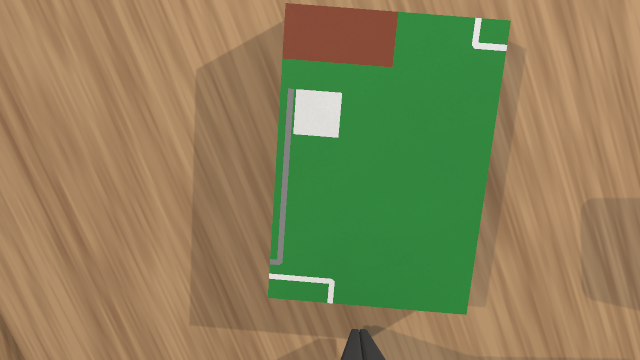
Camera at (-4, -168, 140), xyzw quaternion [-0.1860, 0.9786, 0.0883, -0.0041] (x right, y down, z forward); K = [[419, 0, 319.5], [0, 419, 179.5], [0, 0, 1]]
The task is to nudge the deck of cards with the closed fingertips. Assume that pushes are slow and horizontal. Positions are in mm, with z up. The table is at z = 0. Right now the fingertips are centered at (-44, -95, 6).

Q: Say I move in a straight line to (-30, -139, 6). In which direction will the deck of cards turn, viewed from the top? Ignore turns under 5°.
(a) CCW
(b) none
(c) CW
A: b

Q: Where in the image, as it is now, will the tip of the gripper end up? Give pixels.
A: (370, 218)
